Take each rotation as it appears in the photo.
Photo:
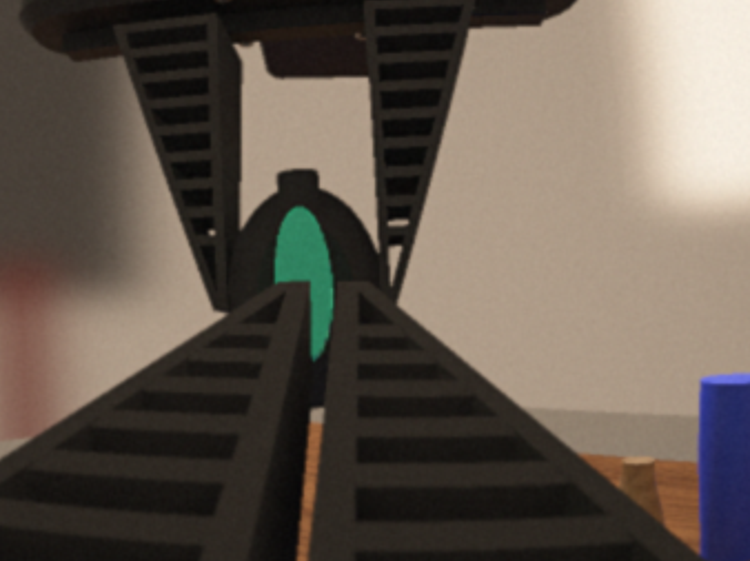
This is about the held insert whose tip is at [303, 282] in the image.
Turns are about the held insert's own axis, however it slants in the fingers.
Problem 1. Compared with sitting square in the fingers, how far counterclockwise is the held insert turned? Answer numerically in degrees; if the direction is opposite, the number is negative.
2.1
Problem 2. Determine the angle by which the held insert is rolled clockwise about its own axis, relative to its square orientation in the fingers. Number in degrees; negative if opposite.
-2.1
